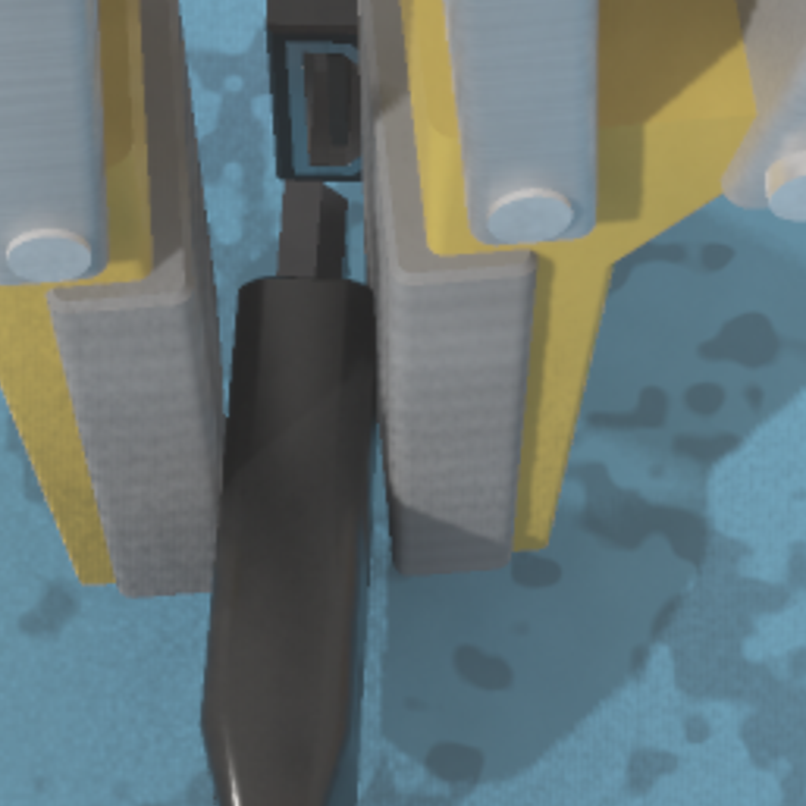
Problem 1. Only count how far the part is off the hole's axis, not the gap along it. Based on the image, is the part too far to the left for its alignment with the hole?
Yes
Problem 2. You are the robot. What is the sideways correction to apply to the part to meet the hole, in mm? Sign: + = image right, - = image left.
+1 mm
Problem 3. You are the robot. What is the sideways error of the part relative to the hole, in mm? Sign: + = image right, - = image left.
-1 mm
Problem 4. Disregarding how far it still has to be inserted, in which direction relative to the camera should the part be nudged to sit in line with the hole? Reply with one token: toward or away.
toward
